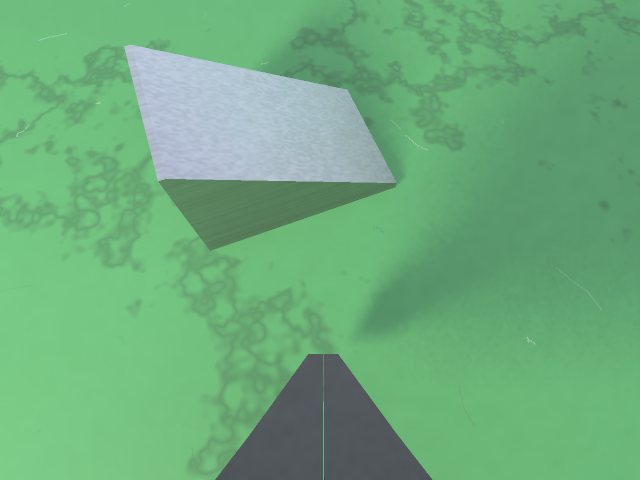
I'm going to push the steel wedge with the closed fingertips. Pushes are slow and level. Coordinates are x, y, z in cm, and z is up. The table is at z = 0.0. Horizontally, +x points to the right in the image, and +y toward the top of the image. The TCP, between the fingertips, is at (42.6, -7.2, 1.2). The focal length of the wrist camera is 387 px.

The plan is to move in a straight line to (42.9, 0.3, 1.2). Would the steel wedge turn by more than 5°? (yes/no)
yes

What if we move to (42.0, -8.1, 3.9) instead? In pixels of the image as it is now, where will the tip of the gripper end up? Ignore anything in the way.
(295, 403)

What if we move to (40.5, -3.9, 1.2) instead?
(256, 261)
